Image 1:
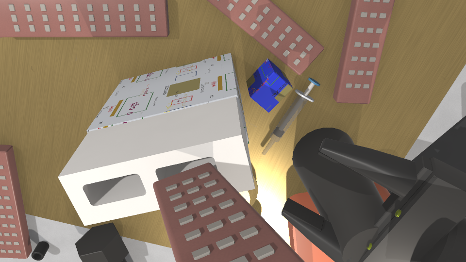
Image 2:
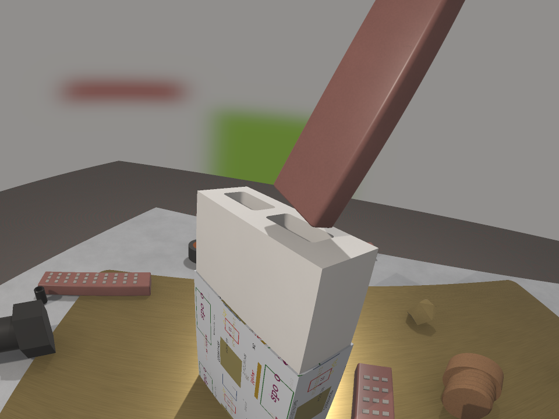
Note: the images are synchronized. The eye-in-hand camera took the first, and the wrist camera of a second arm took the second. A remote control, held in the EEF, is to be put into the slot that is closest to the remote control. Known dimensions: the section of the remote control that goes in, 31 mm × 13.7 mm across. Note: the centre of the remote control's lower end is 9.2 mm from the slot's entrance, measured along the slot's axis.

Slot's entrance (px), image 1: [187, 173]
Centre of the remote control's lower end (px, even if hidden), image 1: [185, 183]
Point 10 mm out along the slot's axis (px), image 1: [186, 184]
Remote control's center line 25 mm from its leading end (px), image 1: [196, 201]
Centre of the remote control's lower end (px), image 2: [301, 206]
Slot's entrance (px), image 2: [298, 226]
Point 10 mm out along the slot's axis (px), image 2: [301, 204]
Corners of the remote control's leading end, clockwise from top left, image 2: [273, 185], [292, 189], [330, 228], [312, 227]
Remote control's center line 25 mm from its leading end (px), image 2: [330, 156]
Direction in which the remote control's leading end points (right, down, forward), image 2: [-0.45, 0.80, 0.39]
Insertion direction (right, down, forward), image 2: [-0.11, 0.95, 0.31]
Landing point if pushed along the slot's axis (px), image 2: [298, 226]
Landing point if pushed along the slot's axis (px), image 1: [186, 173]
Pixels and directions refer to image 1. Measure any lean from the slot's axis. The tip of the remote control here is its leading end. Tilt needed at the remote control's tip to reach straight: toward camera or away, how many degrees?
Toward, 18°
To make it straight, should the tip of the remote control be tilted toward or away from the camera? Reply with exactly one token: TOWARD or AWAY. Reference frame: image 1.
TOWARD
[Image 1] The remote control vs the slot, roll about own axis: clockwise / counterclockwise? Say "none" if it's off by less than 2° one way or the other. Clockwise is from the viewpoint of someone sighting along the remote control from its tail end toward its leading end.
none
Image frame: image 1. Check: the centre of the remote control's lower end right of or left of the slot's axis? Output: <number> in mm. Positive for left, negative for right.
0.3
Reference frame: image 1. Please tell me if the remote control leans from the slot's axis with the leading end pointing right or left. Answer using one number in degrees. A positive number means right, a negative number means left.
-13
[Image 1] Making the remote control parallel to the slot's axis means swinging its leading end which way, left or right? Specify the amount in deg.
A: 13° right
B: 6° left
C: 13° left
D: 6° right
A
